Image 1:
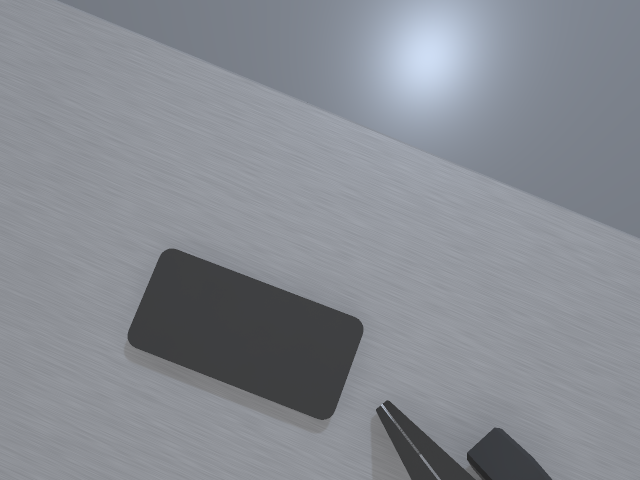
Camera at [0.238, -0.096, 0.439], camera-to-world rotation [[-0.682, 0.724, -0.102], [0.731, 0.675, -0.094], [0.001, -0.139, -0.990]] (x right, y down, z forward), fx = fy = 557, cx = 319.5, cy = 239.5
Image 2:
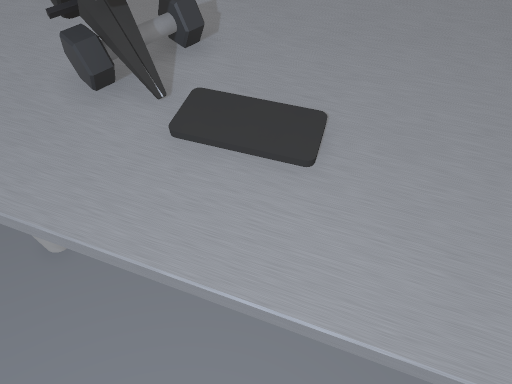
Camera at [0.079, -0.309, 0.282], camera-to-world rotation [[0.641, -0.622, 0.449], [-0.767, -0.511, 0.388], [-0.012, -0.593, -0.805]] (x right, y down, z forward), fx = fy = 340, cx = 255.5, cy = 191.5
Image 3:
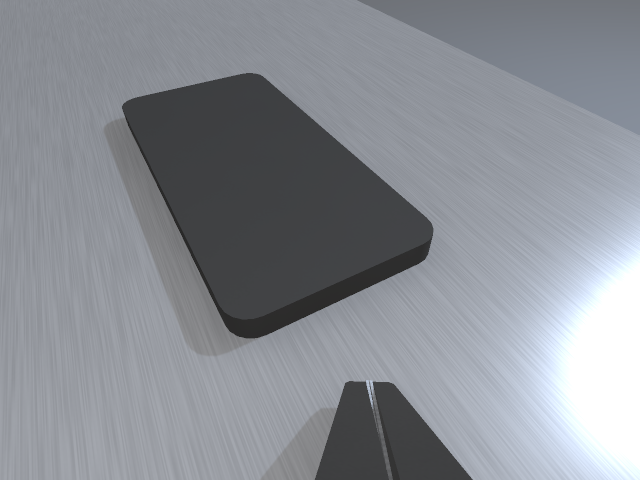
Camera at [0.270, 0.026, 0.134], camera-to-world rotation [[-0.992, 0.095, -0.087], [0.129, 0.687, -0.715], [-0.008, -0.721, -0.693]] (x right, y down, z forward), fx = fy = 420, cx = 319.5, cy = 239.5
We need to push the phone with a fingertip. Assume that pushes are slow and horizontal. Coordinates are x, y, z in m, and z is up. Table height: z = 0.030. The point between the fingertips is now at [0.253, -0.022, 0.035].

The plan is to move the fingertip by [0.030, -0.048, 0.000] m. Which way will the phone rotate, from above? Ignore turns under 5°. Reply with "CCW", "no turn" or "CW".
CW

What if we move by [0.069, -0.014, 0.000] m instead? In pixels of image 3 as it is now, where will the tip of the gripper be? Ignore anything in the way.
[94, 370]

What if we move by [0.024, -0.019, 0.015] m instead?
[265, 300]
